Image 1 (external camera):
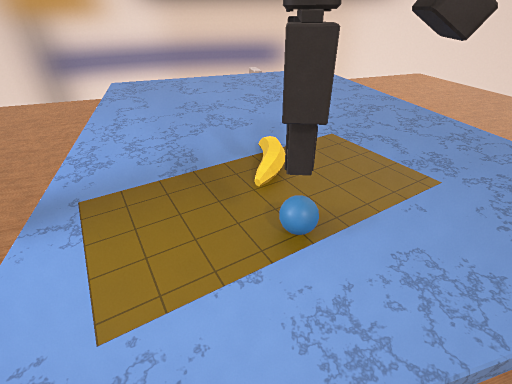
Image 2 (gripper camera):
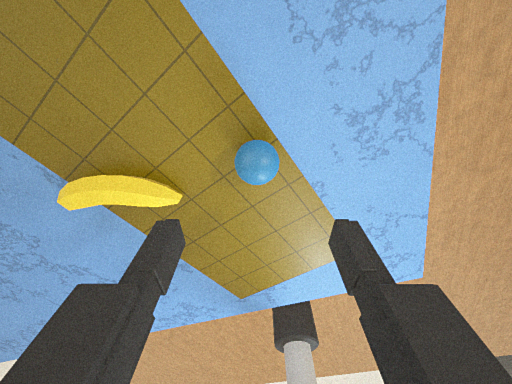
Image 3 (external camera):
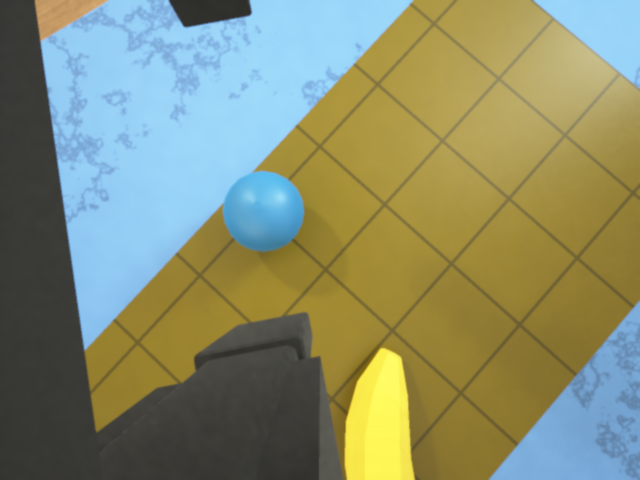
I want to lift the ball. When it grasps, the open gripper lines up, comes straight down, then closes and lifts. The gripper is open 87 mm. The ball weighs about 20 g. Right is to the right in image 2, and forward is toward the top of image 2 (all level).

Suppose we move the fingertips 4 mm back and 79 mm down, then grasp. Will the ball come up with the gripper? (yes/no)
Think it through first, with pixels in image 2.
Open fingertips: (210, 173) and (303, 173)
Their height above the table: 20 mm
Way in: clear.
The fingers overlap it by 20 mm from their tips.
Width at the pads: 39 mm
Once gripped, the pads press on it head-on.
Weight: about 20 g
Center of mass: (256, 162), 11 mm horizontally from the middle of where it's gripped
The pads can hold that.
Answer: yes

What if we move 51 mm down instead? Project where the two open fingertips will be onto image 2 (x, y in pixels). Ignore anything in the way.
(202, 186) and (311, 186)

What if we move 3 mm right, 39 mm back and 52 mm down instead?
(211, 221) and (307, 221)

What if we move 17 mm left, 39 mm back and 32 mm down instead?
(183, 237) and (288, 237)

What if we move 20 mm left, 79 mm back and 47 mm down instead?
(192, 254) and (279, 254)
